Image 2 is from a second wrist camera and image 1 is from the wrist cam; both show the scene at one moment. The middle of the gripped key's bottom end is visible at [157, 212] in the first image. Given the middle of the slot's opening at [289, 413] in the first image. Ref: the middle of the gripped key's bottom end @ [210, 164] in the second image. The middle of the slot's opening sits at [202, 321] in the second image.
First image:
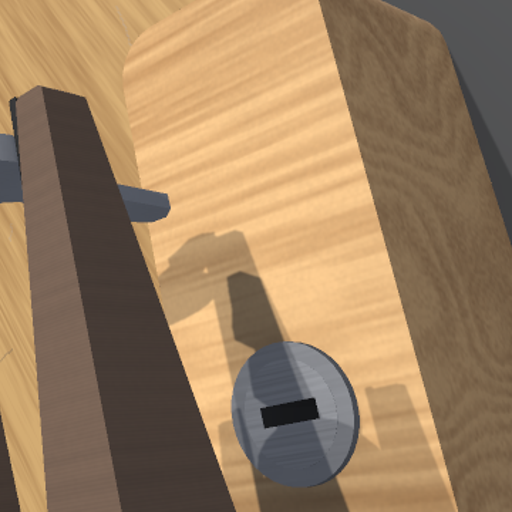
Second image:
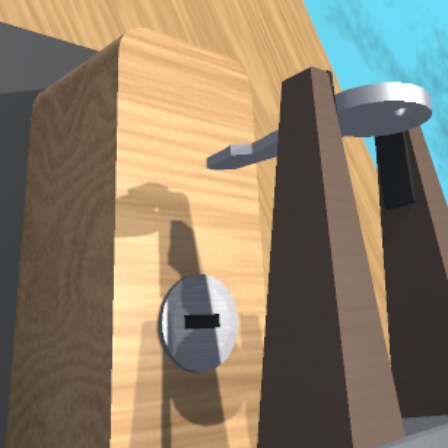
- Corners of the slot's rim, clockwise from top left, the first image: [260, 408], [315, 397], [320, 418], [264, 428]
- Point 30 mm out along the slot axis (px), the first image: [136, 418]
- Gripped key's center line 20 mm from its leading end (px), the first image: [66, 196]
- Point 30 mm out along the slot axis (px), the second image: [309, 296]
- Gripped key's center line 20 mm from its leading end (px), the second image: [288, 139]
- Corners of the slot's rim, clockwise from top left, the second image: [184, 315], [219, 313], [219, 327], [184, 329]
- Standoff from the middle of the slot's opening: 12.0 mm
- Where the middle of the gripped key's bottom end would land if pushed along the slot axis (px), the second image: [174, 180]
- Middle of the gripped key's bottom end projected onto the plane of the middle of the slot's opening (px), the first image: [211, 221]

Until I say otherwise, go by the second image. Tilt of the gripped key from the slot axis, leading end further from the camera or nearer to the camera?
Nearer

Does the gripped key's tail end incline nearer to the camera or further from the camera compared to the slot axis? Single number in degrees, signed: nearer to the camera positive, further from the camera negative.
-5

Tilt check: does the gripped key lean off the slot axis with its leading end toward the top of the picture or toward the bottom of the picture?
Up

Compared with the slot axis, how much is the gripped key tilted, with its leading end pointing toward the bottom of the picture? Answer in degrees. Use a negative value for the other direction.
-4

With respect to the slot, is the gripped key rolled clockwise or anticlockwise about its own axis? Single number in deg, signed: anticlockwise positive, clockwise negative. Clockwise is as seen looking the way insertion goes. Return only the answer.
1

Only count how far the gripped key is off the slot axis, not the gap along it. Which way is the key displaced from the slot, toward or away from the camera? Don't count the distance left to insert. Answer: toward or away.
away

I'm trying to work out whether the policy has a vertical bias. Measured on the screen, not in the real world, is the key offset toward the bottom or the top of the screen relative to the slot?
Top

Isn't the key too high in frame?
Yes
